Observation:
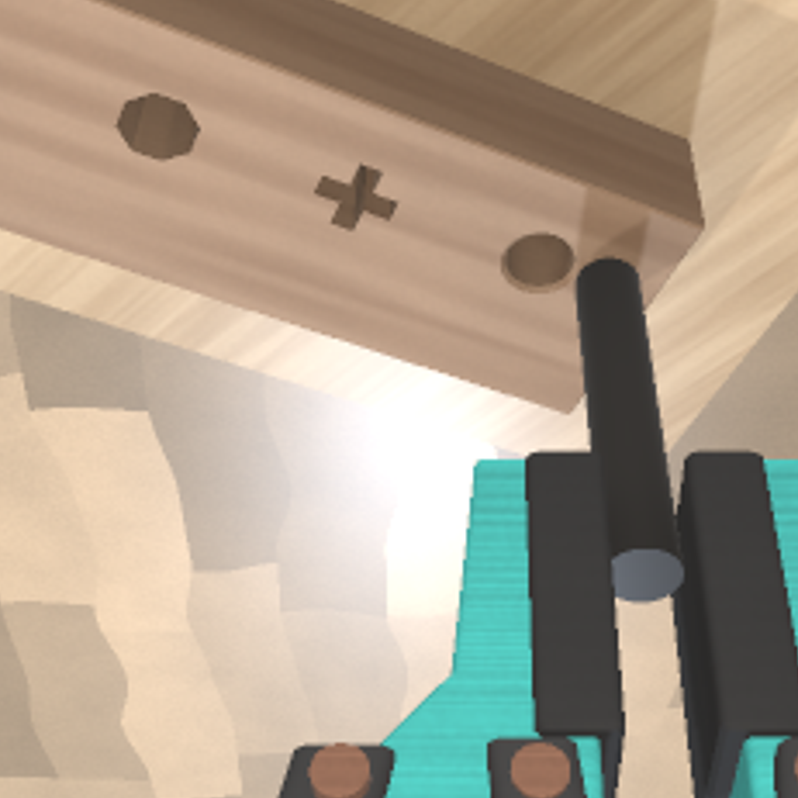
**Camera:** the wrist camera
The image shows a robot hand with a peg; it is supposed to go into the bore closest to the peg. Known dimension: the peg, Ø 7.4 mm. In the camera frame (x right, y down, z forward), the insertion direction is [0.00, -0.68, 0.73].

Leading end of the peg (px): [607, 284]
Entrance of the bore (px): [540, 263]
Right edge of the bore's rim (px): [574, 260]
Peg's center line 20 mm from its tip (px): [621, 402]
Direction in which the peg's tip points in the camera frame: [-0.01, -0.64, 0.77]
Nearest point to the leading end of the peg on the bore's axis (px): [540, 274]
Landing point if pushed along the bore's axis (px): [606, 273]
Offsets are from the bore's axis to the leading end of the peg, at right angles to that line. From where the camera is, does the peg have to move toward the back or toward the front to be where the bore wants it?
front
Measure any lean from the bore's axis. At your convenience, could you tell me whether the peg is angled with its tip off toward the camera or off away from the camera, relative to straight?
Away
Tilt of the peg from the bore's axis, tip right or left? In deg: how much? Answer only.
1° left
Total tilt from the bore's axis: 3°
